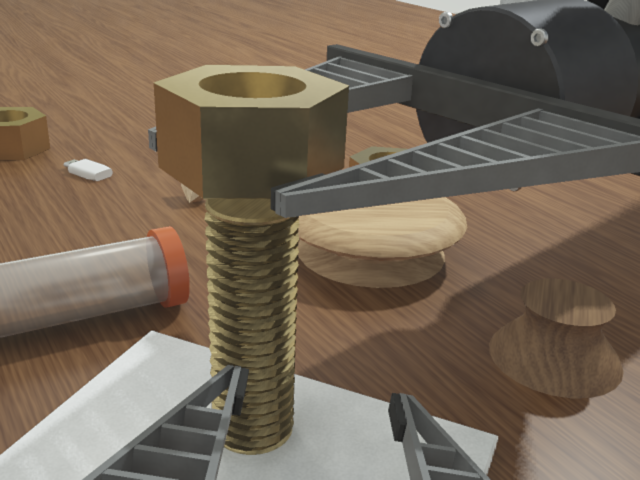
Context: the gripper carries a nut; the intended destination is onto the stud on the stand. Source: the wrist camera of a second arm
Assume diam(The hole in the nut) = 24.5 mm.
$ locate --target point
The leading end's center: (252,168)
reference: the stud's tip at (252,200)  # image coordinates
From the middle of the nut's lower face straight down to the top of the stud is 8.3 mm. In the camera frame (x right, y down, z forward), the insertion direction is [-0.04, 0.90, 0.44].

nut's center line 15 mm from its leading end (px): (252,107)
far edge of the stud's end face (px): (252,184)
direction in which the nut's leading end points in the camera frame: [-0.04, 0.90, 0.44]
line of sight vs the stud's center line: 67°
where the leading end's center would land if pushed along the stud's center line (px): (252,200)
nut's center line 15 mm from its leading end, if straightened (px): (252,107)
